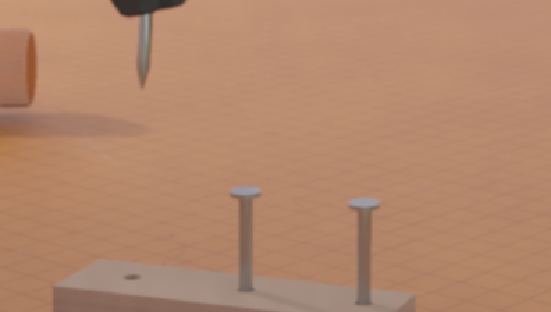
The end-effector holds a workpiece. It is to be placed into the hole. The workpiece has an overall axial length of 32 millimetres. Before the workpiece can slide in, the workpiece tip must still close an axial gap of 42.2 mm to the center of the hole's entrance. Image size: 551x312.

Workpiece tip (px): (142, 89)
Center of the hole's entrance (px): (131, 277)
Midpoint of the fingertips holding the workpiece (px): (155, 11)
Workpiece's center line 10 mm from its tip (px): (144, 41)
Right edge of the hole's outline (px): (140, 276)
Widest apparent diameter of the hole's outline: 17 px
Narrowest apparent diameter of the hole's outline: 5 px
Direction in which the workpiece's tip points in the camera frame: [-0.06, 1.00, 0.03]
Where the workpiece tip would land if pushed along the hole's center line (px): (144, 284)

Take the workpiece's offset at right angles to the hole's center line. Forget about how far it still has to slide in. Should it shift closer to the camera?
No

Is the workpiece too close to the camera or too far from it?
Too close

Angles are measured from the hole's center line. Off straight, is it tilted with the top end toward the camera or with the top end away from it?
Top away

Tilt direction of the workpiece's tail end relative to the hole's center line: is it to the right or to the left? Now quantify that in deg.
Right, 4°

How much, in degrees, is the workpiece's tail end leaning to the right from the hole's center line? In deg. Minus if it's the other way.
4
